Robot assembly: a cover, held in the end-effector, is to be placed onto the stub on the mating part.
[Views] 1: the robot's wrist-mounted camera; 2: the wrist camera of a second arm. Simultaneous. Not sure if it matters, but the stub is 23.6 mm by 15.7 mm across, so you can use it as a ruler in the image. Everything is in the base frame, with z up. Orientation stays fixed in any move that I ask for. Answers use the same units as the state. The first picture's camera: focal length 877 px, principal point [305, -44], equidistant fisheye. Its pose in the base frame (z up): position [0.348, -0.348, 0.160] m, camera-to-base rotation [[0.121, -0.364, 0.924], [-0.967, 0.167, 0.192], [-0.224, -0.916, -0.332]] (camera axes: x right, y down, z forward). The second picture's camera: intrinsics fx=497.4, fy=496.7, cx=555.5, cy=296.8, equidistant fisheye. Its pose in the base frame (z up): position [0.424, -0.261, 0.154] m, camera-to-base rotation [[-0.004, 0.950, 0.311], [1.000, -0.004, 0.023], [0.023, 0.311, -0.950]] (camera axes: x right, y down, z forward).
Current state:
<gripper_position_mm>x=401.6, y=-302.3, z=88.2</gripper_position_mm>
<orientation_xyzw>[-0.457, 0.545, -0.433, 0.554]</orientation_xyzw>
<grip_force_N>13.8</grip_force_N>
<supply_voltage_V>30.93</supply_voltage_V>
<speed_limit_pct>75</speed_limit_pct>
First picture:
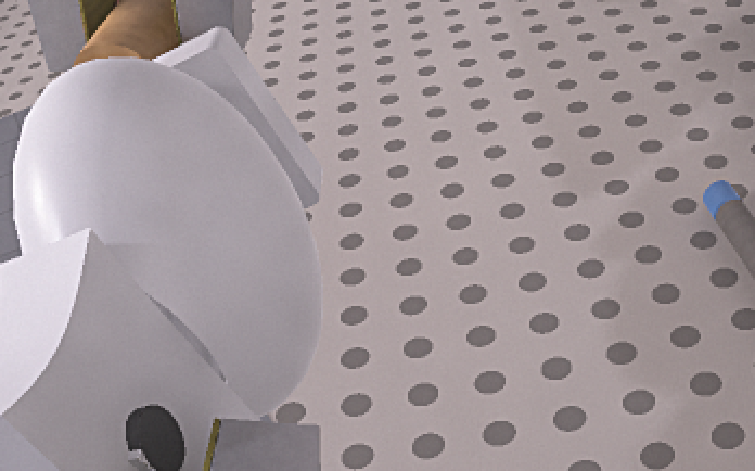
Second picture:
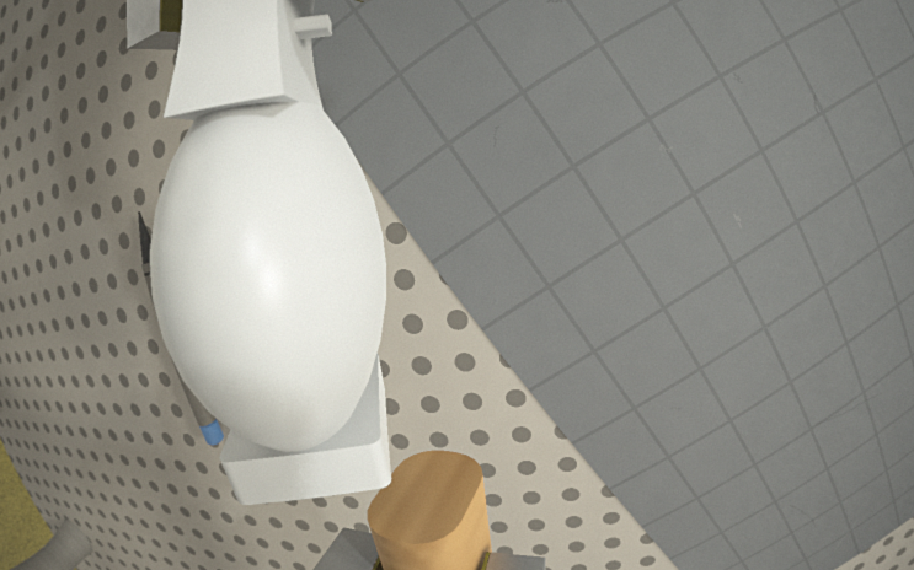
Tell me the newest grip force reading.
13.8 N
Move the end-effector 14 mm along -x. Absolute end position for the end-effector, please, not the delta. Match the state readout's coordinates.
x=387.6, y=-302.3, z=88.2
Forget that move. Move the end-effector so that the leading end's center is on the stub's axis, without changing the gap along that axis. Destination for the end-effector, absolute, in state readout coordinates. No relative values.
x=401.5, y=-282.8, z=92.7
